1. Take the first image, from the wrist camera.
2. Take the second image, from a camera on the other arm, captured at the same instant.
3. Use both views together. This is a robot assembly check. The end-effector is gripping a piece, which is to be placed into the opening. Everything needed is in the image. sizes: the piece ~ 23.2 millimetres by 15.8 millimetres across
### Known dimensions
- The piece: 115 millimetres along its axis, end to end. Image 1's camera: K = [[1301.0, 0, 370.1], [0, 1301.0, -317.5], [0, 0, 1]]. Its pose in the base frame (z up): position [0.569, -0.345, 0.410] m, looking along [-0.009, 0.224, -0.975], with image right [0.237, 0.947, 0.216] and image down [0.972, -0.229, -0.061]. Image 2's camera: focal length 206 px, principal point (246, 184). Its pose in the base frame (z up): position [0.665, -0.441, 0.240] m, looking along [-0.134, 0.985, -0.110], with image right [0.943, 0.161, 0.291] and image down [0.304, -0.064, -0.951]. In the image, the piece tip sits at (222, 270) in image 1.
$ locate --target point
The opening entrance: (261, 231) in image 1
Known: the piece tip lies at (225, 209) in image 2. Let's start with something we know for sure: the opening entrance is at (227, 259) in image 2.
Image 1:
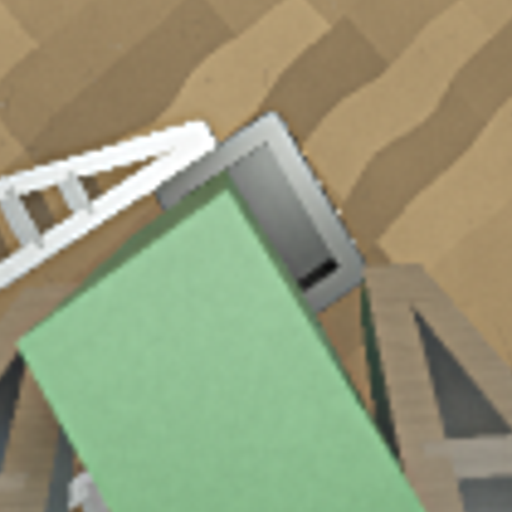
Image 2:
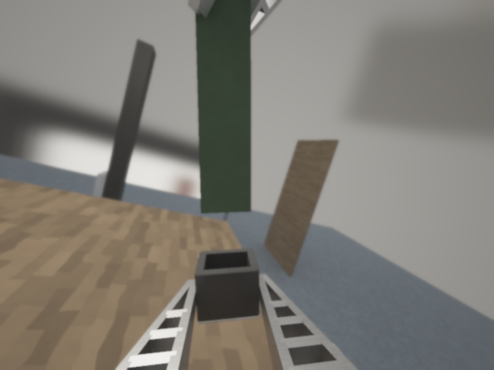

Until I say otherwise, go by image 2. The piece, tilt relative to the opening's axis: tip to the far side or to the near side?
Near side
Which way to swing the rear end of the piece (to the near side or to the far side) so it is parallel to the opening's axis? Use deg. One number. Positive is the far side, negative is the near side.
-3
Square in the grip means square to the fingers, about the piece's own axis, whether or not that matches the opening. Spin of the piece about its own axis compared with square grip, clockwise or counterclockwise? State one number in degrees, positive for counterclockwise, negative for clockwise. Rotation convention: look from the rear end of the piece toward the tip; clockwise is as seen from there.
32
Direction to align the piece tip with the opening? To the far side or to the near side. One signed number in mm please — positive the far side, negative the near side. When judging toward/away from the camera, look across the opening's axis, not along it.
5.4
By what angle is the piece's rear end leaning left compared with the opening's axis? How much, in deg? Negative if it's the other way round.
-1
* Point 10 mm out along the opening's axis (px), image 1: (258, 236)
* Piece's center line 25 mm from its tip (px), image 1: (222, 287)
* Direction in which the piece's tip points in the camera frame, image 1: [-0.11, 0.34, 0.94]
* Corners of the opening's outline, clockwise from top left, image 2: (206, 254), (247, 251), (250, 266), (203, 270)
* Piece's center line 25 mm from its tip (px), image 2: (224, 158)
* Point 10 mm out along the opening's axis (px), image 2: (226, 242)
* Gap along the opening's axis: 30.2 mm
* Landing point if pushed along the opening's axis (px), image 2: (227, 265)
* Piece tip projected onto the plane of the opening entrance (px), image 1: (233, 251)
